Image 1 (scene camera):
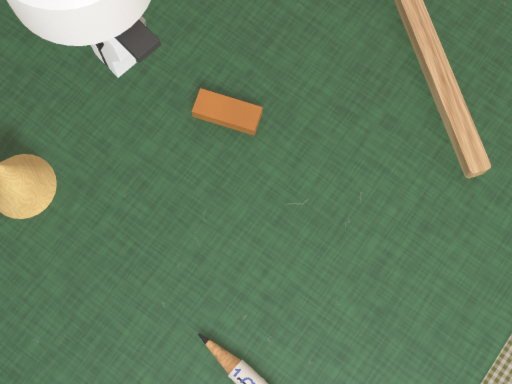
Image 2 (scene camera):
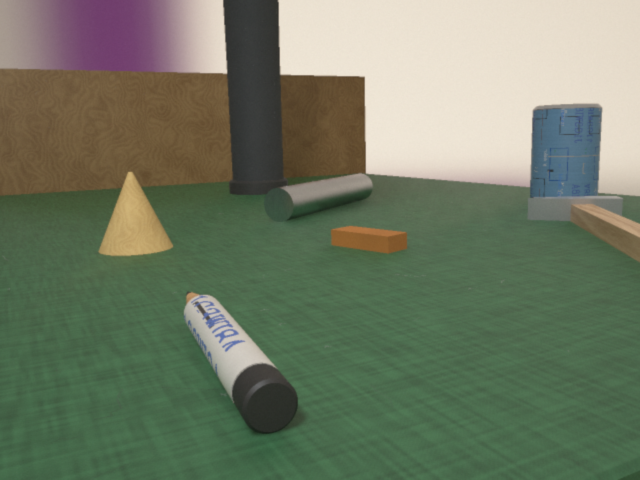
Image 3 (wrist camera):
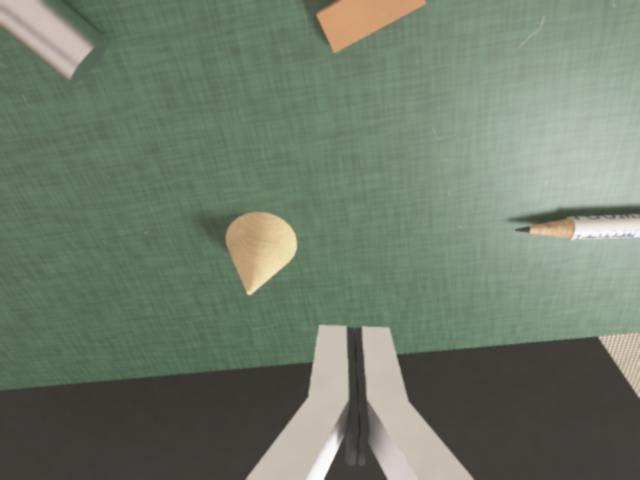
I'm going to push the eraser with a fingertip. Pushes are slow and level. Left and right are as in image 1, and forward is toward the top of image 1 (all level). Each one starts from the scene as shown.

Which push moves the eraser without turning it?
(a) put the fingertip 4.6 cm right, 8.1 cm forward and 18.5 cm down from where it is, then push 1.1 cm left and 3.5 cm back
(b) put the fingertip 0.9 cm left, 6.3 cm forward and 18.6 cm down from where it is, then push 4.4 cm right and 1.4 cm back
(b)
